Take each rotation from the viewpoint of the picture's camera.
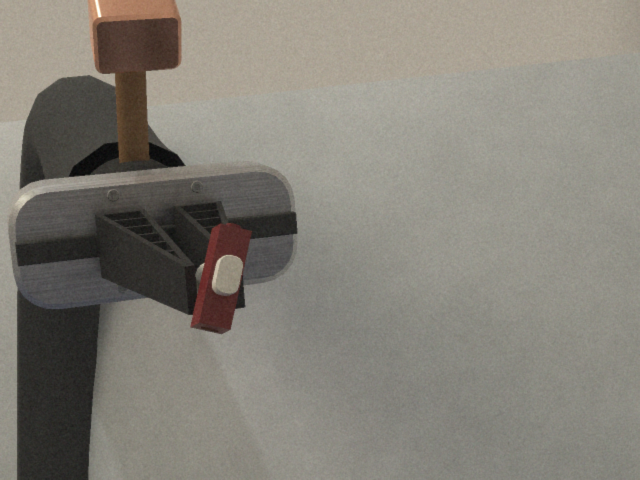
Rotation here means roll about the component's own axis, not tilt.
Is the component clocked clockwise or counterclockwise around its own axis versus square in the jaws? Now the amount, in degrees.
clockwise, 20°
